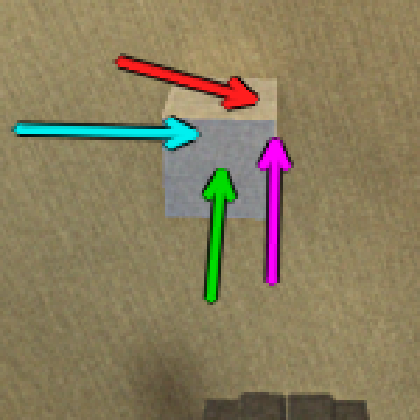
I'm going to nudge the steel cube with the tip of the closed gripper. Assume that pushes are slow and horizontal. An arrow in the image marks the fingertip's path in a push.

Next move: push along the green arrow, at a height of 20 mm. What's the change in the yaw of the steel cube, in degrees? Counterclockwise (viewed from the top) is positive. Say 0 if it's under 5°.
0
